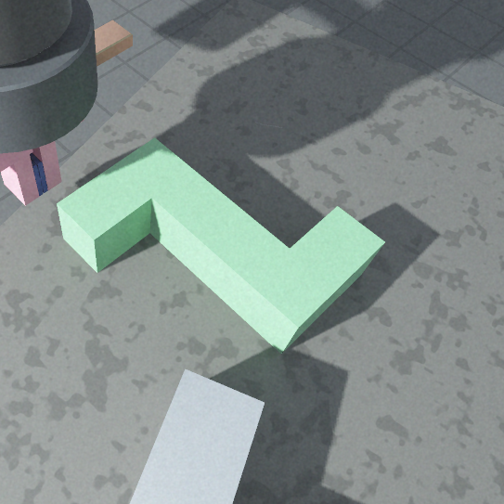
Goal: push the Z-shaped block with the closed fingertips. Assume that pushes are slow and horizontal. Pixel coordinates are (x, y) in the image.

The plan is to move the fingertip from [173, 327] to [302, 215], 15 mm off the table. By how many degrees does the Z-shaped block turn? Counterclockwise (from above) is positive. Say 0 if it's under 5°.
45
